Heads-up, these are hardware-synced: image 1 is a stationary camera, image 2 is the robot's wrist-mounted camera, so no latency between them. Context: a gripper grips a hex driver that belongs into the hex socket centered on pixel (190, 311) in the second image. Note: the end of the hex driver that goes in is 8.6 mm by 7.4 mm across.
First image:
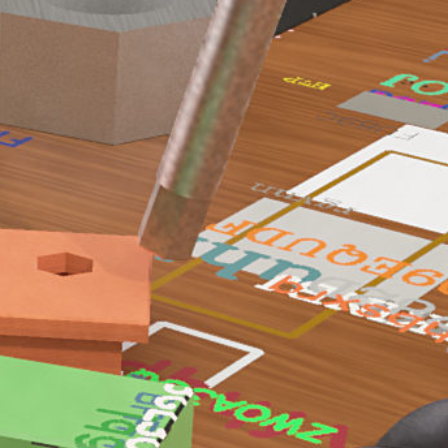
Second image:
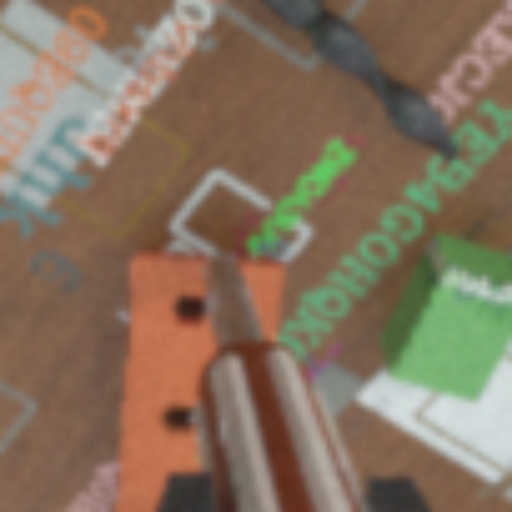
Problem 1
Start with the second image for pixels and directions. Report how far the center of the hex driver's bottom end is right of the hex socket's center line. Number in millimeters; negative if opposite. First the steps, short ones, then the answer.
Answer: Tip at (220, 270), hex socket at (190, 311)
Gap along the axis ≈ 5.2 mm
Pushed straight in, it lands at (220, 257)
Its miss has a component of 31.7 px right
Scale that way ≈ 4.73 px/mm
Offset = 31.7 / 4.73 = 6.7 mm
So: 6.7
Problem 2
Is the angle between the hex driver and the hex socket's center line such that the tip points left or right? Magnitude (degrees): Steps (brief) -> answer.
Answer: Tip at (220, 270)
50 mm back along its center line: (241, 349)
If it were straight, that would be at (228, 417)
The difference has a component of 14.6 px right
At about 5.86 px/mm, that's 14.6 / 5.86 = 2.5 mm
Its rear end leans asin(2.5 / 50) = 3° that way, so its tip points left
So: left, 3°
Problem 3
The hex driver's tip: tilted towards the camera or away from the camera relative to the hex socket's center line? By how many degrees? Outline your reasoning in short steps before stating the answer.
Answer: Tip at (220, 270)
50 mm back along its center line: (241, 349)
If it were straight, that would be at (228, 417)
The difference has a component of 61.5 px towards the camera
At about 4.78 px/mm, that's 61.5 / 4.78 = 12.9 mm
Its rear end leans asin(12.9 / 50) = 15° that way, so its tip points away from the camera
So: away, 15°
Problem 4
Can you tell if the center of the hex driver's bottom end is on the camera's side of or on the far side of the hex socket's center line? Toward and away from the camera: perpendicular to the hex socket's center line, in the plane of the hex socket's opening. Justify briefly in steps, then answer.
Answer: The second image: tip at (220, 270), hex socket at (190, 311)
The first image: tip at (162, 249), hex socket at (64, 264)
Let g be the gap along the axis, d the offset away from the second image's camera, and s the offset to the right in the second image
s ≈ 6.7 mm
In the second image it looks -8.3 mm out along the axis: 0.53 g + 0.84 d - 0.02 s = -8.3
In the first image it looks 2.7 mm out along the axis: 0.93 g - 0.03 d - 0.38 s = 2.7
Solving: g = 5.2 mm, d = -13.0 mm
So: camera's side
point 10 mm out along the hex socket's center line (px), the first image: (67, 198)
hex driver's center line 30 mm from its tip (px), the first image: (232, 54)
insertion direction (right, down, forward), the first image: [-0.02, 0.93, 0.35]
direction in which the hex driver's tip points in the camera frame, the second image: [-0.05, -0.28, 0.96]
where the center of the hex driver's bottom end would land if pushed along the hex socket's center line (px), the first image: (160, 283)
